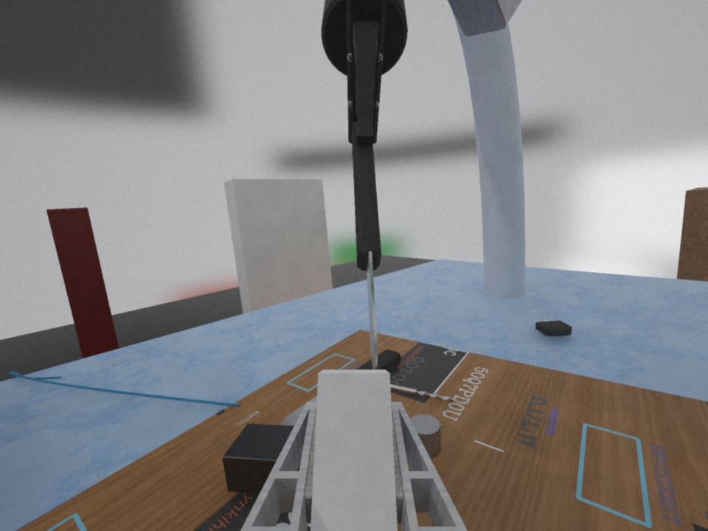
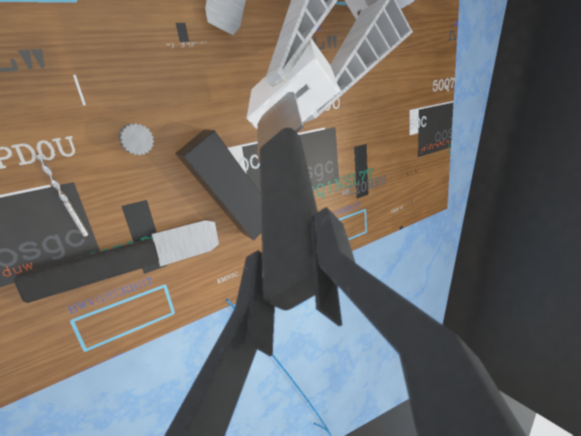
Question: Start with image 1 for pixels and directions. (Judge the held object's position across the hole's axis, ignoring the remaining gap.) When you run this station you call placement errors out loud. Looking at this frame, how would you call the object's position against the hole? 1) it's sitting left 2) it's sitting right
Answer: 2
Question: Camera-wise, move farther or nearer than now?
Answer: Nearer
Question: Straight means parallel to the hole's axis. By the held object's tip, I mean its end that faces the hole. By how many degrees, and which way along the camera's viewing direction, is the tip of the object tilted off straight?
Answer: 3° away from the camera
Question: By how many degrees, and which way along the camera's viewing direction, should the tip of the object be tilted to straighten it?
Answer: 3° toward the camera
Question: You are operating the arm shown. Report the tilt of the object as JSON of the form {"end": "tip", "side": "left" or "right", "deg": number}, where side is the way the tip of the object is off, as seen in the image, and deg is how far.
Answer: {"end": "tip", "side": "right", "deg": 2}
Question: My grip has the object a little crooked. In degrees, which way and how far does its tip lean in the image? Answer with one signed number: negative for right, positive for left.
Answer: -2°
